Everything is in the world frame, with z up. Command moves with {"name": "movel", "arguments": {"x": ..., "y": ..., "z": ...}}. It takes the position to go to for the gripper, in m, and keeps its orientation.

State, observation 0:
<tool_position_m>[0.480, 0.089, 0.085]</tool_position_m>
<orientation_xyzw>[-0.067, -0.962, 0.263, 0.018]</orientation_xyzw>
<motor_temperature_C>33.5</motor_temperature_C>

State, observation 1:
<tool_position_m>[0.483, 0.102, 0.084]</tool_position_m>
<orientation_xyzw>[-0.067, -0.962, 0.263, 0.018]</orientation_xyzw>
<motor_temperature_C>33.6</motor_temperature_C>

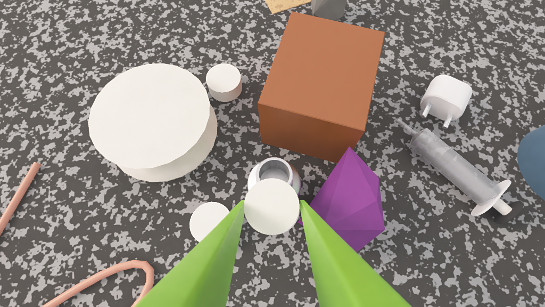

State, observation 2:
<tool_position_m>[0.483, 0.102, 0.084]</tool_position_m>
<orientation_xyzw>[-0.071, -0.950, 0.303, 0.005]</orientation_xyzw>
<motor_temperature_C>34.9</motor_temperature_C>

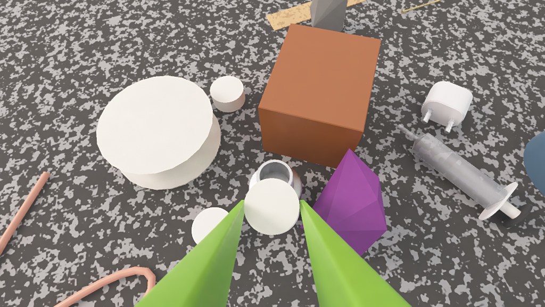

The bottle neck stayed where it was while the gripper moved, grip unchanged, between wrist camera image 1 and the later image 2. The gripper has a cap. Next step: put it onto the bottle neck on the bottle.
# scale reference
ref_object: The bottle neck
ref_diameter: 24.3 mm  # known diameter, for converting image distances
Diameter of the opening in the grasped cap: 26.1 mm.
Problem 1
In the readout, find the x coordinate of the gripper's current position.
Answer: 0.483 m
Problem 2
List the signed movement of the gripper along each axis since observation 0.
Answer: [0.003, 0.013, -0.001]
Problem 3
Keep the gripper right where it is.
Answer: {"name": "movel", "arguments": {"x": 0.483, "y": 0.102, "z": 0.084}}
